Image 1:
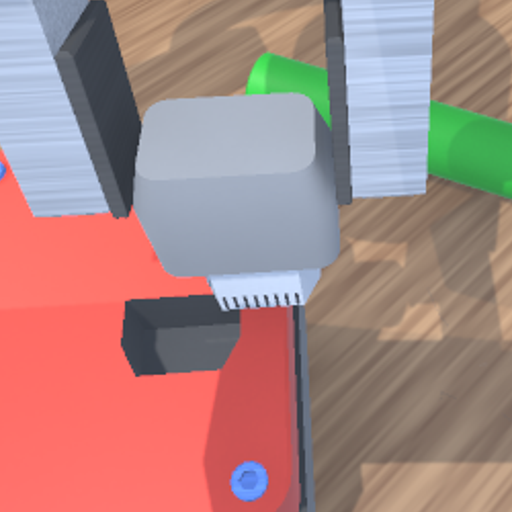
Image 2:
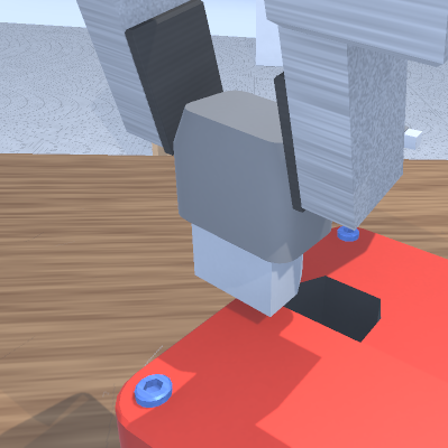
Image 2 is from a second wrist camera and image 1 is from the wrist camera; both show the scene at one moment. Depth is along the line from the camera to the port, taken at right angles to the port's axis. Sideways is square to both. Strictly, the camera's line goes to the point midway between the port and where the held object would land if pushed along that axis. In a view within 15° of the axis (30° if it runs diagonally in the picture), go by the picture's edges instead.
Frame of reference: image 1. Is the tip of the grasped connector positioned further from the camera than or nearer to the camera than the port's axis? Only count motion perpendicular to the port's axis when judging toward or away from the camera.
Further

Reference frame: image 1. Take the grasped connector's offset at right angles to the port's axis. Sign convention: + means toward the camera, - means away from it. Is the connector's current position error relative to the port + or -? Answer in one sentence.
The error is -.

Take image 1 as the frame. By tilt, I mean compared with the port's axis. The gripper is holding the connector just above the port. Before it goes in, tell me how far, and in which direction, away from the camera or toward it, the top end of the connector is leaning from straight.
4 degrees, away from the camera

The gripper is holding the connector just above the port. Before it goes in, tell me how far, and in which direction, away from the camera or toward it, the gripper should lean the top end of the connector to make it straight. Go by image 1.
4 degrees, toward the camera

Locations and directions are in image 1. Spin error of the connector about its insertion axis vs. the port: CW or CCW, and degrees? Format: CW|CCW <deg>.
CW 2

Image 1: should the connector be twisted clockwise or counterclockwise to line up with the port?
counterclockwise

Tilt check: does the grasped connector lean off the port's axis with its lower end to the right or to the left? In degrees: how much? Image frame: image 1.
1 degree right

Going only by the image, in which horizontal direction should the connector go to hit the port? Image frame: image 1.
Leftward

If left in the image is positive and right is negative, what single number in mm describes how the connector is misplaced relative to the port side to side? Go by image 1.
-14.2 mm
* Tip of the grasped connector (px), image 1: (264, 273)
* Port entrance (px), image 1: (181, 333)
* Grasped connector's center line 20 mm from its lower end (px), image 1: (243, 192)
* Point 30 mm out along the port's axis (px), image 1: (127, 228)
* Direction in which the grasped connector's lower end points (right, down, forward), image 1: [0.01, 0.59, 0.81]
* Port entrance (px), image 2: (335, 303)
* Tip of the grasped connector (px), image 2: (254, 278)
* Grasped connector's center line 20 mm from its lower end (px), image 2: (255, 178)
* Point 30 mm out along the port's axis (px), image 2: (349, 148)
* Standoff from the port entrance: 4.0 mm
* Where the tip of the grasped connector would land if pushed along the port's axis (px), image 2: (254, 296)
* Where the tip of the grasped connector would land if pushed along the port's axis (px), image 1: (267, 284)

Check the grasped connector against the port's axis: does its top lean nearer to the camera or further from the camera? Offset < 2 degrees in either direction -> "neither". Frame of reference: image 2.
Nearer

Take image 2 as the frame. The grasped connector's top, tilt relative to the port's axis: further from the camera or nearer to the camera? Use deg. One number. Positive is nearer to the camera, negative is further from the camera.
+4
